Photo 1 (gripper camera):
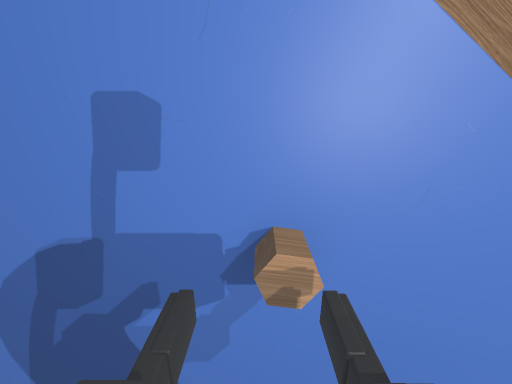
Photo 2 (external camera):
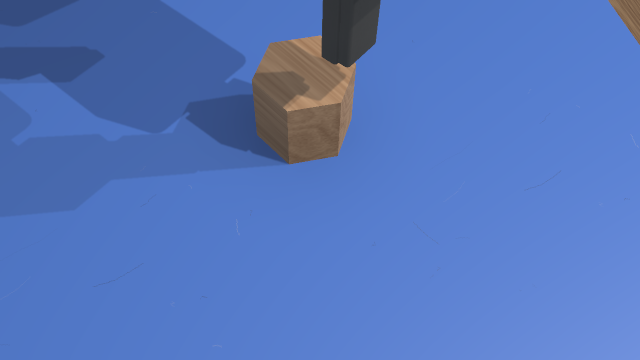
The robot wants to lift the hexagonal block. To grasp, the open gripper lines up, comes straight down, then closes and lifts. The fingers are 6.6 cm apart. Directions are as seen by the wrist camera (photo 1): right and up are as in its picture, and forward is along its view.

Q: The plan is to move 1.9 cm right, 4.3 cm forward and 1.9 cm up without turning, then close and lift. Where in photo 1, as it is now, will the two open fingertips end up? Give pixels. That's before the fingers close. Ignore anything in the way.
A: (238, 248) and (330, 249)

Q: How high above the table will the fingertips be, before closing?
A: 1.4 cm

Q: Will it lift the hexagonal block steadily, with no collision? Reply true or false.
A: true
